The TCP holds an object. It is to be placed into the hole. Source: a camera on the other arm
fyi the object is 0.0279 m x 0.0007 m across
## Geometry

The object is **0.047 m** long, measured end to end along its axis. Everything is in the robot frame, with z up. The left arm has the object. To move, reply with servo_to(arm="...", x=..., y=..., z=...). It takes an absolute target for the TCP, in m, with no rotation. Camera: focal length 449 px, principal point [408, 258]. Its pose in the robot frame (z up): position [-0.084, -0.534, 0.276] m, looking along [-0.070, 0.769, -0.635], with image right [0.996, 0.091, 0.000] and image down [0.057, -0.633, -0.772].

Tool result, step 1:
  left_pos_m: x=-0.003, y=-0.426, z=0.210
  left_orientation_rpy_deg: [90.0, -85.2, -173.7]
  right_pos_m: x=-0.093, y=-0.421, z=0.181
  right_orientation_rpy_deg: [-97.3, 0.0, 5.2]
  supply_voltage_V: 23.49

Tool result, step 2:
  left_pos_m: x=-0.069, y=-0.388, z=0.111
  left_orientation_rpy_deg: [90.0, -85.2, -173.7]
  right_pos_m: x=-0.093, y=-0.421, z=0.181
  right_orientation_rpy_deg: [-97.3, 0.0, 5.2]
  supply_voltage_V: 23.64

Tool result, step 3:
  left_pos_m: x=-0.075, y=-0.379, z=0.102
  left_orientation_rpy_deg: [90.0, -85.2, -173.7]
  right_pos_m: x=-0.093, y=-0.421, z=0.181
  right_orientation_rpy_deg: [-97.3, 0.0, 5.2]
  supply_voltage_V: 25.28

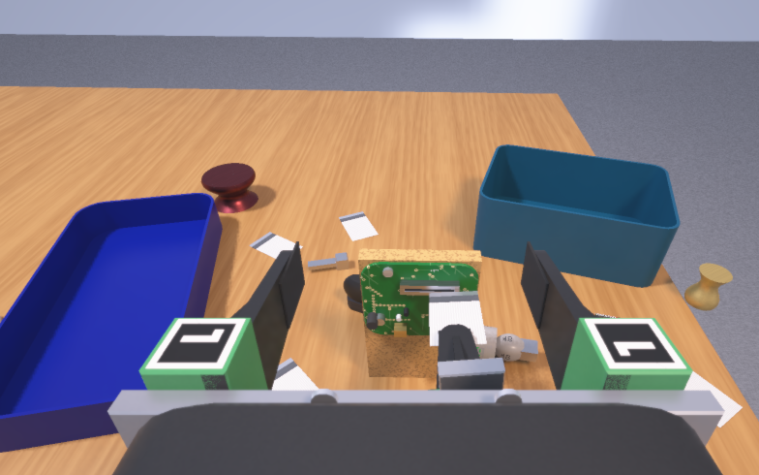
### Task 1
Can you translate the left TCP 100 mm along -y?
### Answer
servo_to(arm="left", x=-0.075, y=-0.479, z=0.102)
